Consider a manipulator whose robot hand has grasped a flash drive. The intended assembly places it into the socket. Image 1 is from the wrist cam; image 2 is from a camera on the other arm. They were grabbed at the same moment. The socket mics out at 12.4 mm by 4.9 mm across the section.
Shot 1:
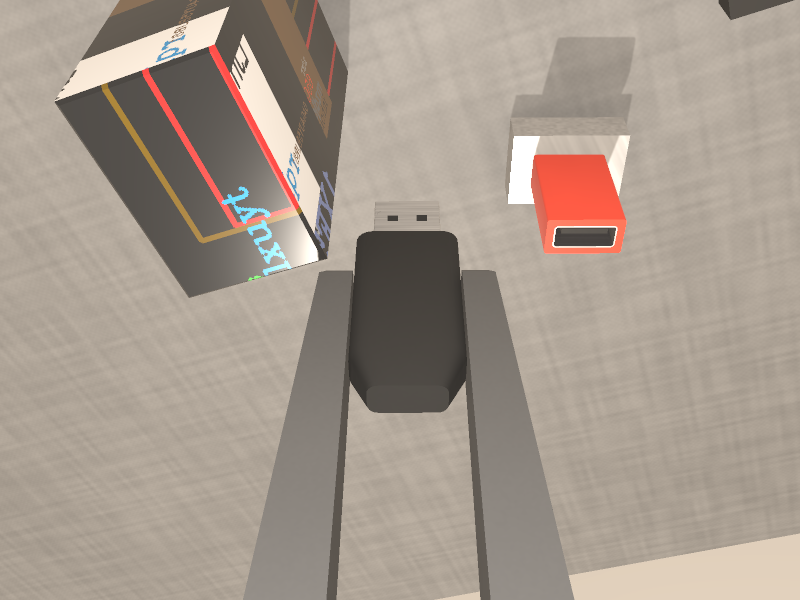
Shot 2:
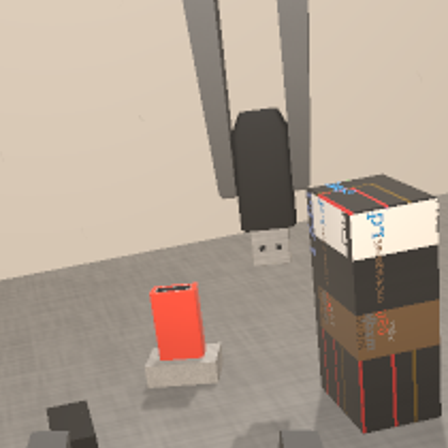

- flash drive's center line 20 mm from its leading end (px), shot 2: x=266, y=201

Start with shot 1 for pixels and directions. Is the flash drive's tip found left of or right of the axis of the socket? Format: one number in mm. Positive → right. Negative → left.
-34

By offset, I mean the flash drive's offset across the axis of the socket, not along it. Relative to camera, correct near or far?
Far
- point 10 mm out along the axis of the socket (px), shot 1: x=592, y=266
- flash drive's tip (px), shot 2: x=272, y=262
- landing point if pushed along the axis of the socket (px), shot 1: x=406, y=181
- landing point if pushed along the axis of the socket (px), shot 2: x=275, y=291
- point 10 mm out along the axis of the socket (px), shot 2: x=169, y=261
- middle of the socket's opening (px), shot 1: x=584, y=236
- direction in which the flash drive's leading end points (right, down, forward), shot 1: [0.00, -0.65, 0.76]
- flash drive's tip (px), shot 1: x=407, y=210
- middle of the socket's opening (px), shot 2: x=173, y=288
